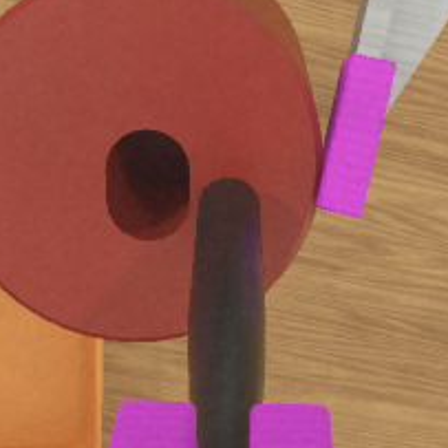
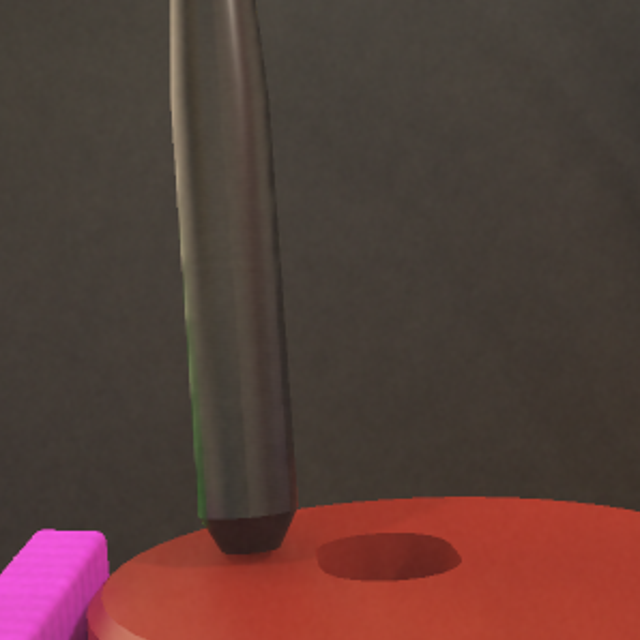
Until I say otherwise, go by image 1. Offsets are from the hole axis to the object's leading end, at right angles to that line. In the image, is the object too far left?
No

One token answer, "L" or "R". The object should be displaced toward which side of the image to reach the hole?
L

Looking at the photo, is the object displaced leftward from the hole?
No

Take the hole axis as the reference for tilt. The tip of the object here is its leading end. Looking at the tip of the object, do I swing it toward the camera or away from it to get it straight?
Away

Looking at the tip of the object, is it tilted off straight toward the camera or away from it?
Toward

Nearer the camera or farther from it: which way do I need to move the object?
Nearer the camera.

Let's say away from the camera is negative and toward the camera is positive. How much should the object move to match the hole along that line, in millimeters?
+1 mm

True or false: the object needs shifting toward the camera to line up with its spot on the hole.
True

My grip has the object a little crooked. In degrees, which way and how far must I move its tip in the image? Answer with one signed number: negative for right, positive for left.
-2.2°

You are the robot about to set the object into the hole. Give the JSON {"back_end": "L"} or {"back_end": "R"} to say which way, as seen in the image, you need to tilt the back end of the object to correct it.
{"back_end": "L"}

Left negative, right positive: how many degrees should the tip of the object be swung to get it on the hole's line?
2.2°
